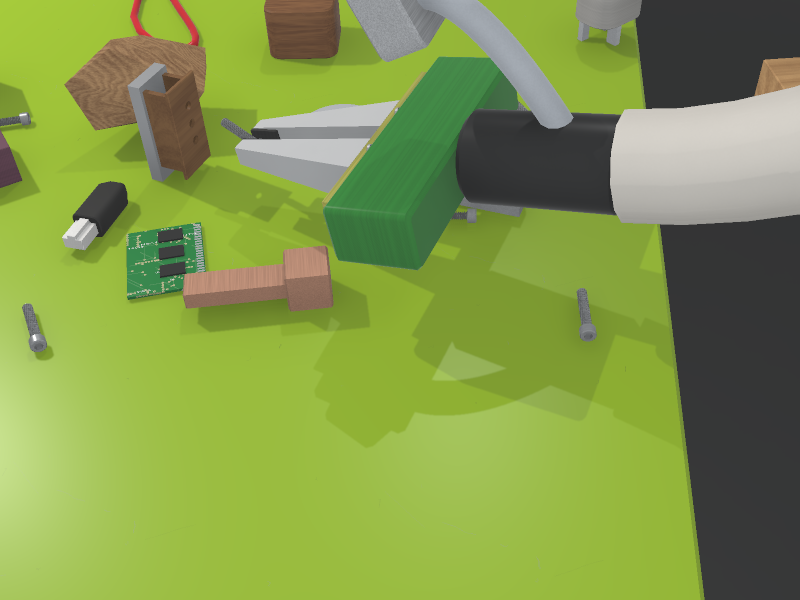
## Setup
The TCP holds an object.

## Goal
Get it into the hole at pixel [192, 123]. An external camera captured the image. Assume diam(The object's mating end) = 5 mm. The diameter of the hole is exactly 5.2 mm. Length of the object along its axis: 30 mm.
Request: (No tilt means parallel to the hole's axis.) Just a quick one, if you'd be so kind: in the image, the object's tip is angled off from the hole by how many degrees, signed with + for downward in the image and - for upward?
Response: -18.2°

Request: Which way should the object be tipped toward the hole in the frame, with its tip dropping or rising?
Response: dropping

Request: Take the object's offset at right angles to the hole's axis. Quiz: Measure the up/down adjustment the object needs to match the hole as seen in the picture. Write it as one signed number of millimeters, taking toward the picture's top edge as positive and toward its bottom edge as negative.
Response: -4.6 mm

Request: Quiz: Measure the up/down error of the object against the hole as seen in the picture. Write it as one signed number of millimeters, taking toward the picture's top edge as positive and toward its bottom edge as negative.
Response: +4.6 mm

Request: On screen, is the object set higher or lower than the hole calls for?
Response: higher

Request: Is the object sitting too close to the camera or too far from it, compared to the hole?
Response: Too close

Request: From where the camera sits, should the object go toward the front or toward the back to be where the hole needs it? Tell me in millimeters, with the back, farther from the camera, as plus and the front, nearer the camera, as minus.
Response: +2.8 mm

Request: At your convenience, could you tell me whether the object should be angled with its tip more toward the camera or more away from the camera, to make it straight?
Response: Toward

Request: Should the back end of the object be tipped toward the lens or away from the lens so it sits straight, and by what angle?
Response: Away from the lens, 5.4°
